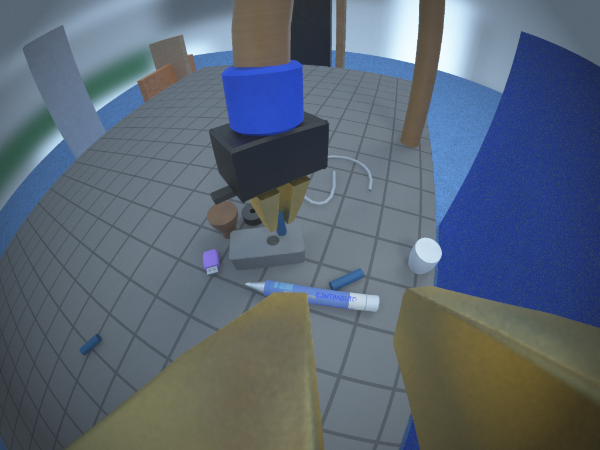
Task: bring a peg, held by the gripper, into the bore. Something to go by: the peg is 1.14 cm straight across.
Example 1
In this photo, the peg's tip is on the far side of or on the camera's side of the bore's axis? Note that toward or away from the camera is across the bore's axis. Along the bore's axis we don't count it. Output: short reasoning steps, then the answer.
Tip at (281, 231), bore at (273, 239)
Gap along the axis ≈ 3.2 mm
Pushed straight in, it lands at (282, 233)
Its miss has a component of 4.7 px away from the camera
Scale that way ≈ 0.72 px/mm
Offset = 4.7 / 0.72 = 6.5 mm
=> far side
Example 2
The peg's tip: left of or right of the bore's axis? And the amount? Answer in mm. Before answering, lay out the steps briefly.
Tip at (281, 231), bore at (273, 239)
Gap along the axis ≈ 3.2 mm
Pushed straight in, it lands at (282, 233)
Its miss has a component of 10.2 px right
Scale that way ≈ 0.88 px/mm
Offset = 10.2 / 0.88 = 11.6 mm
=> right, 11.6 mm
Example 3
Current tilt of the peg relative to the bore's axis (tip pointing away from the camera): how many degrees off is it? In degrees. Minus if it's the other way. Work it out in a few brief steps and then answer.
Tip at (281, 231)
30 mm back along its center line: (278, 218)
If it were straight, that would be at (279, 214)
The difference has a component of 3.8 px towards the camera
At about 0.74 px/mm, that's 3.8 / 0.74 = 5.1 mm
Its top leans asin(5.1 / 30) = 10° that way, so its tip points away from the camera
=> +10
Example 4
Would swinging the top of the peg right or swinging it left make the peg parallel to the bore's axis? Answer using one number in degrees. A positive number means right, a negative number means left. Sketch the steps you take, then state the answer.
Tip at (281, 231)
30 mm back along its center line: (278, 218)
If it were straight, that would be at (279, 214)
The difference has a component of 1.5 px left
At about 0.97 px/mm, that's 1.5 / 0.97 = 1.5 mm
Its top leans asin(1.5 / 30) = 3° that way, so its tip points right
=> +3
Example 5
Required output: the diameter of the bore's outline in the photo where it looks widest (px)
12 px
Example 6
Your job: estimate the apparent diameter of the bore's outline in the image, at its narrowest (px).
10 px
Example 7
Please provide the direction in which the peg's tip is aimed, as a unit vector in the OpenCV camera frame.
[0.05, 0.46, 0.89]
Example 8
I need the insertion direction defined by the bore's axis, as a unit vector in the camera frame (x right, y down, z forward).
[0.04, 0.61, 0.79]
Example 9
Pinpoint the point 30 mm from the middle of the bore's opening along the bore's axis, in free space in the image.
(269, 223)
